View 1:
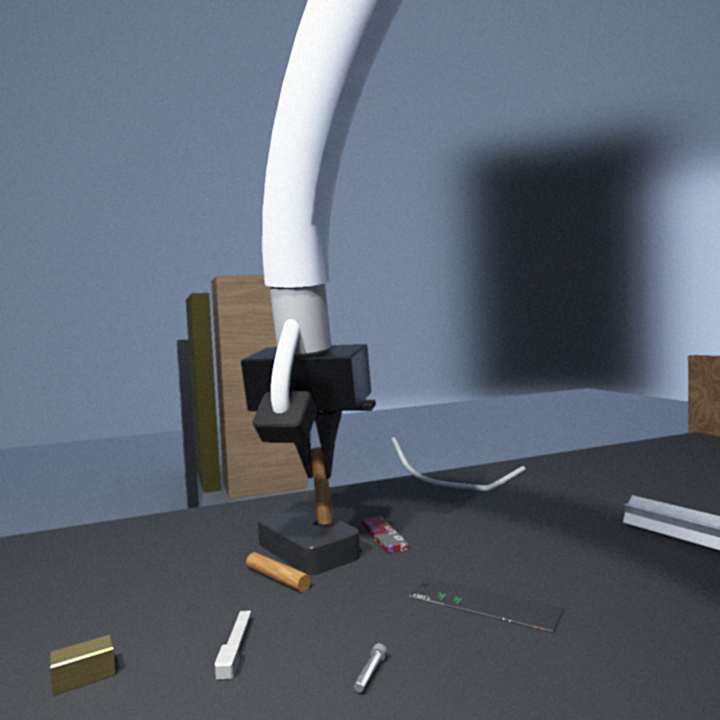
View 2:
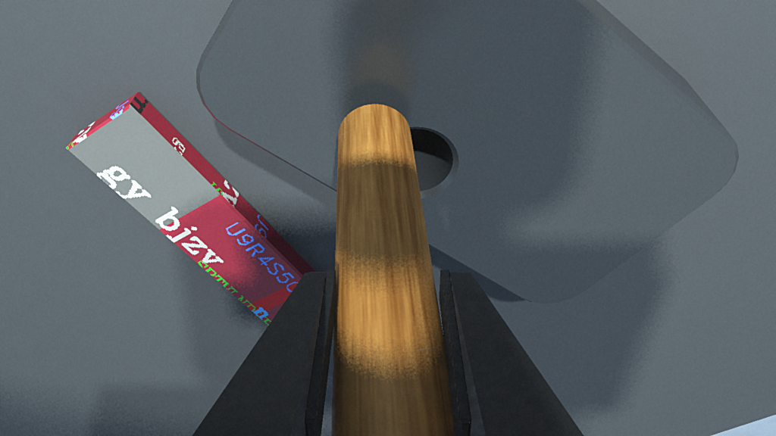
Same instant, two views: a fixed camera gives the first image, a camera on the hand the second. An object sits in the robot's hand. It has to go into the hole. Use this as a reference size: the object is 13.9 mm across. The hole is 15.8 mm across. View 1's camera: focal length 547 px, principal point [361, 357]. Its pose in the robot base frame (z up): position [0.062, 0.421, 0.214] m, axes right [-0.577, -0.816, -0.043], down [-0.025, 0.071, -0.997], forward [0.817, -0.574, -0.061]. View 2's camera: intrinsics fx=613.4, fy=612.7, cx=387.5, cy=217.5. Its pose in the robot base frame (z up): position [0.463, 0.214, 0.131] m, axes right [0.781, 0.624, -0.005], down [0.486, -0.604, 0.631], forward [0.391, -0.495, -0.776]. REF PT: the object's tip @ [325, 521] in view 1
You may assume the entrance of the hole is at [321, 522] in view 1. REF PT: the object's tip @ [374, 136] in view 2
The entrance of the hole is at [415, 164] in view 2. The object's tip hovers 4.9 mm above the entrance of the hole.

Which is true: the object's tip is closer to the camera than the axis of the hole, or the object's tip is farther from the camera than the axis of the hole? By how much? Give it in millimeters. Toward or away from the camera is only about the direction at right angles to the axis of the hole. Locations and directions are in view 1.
12.0 mm closer
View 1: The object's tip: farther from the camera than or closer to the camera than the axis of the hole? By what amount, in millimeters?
12.0 mm closer
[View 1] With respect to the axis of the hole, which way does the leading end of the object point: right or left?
right
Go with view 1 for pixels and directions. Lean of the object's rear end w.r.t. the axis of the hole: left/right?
left
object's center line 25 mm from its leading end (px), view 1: [322, 495]
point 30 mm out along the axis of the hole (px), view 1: [319, 491]
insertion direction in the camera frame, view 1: [0.04, 1.00, 0.06]
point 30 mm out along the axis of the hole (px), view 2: [420, 263]
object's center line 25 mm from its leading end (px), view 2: [380, 216]
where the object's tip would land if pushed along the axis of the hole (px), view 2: [375, 123]
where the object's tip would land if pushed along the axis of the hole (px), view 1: [325, 526]
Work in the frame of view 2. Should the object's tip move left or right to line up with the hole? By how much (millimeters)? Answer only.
8.1 mm right
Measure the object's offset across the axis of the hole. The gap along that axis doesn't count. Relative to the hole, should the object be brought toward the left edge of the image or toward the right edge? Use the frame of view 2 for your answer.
It should be brought toward the right edge.
